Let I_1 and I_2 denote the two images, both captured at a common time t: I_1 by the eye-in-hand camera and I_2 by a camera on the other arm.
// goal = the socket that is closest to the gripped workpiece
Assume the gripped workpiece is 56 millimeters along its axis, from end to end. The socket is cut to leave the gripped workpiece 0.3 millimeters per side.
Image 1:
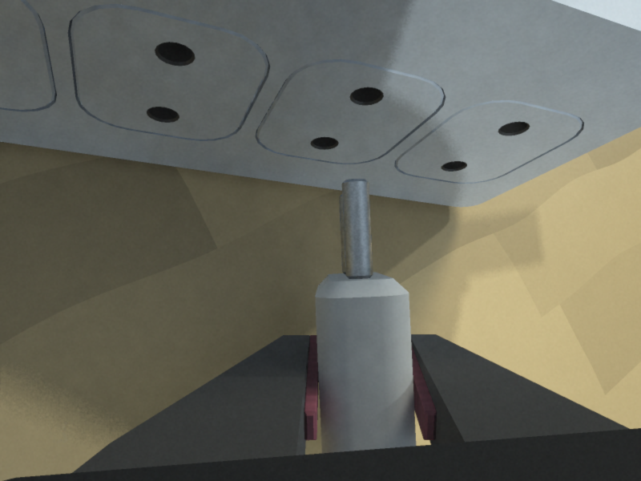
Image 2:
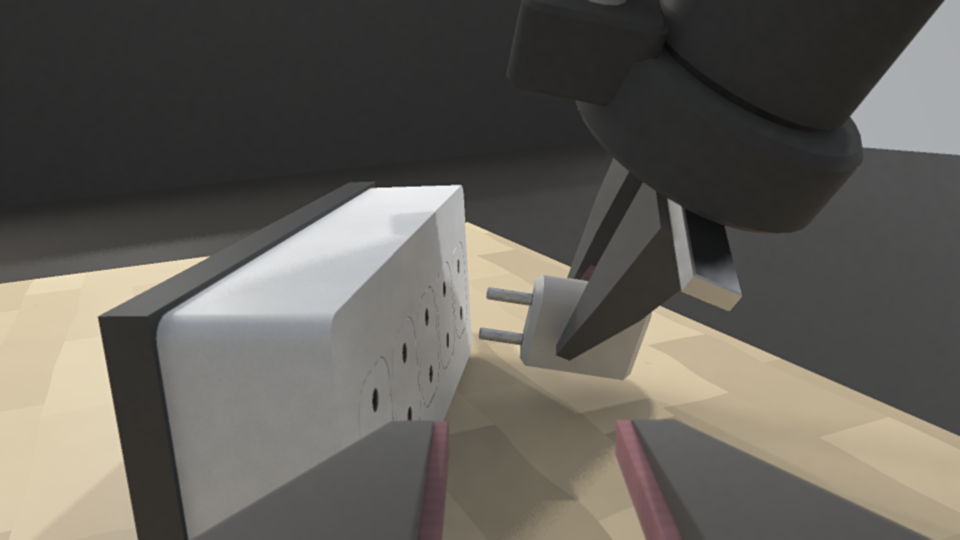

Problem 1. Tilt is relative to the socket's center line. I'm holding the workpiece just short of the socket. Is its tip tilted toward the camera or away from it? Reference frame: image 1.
Toward the camera.

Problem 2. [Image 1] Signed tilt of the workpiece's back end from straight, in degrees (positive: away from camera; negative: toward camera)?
+14°

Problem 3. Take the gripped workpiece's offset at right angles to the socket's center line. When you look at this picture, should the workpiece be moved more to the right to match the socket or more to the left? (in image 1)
left

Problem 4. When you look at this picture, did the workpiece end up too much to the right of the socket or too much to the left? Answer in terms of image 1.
right

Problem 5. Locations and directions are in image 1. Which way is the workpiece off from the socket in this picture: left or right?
right

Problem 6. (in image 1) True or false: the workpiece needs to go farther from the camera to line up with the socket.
False
